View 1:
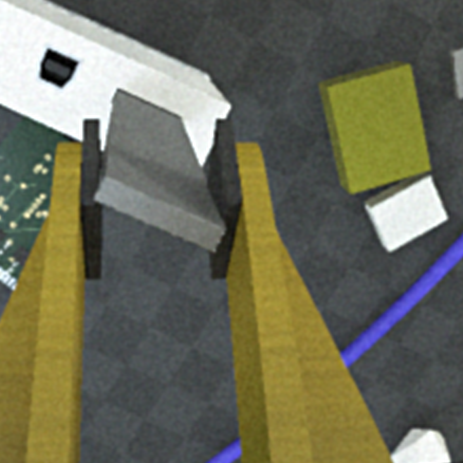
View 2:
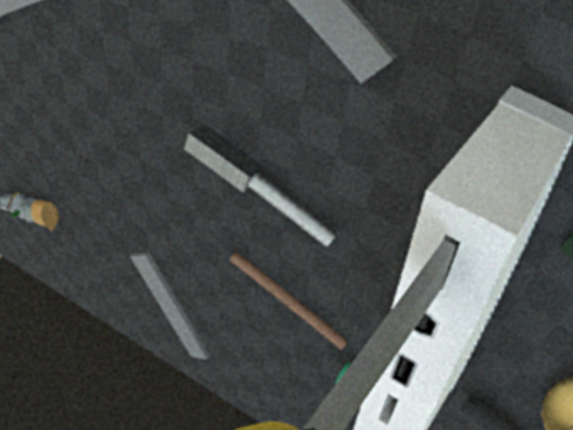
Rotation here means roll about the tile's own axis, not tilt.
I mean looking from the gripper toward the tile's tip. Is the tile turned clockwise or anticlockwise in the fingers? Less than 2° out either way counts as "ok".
clockwise

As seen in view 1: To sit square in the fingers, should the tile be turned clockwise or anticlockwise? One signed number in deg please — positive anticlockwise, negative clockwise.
+25
